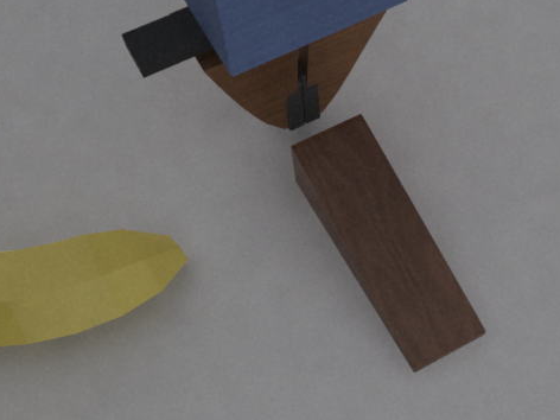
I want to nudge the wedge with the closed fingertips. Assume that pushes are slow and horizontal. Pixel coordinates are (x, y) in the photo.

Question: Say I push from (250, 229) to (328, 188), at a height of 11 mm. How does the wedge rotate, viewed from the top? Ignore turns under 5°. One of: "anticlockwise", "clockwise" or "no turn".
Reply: clockwise
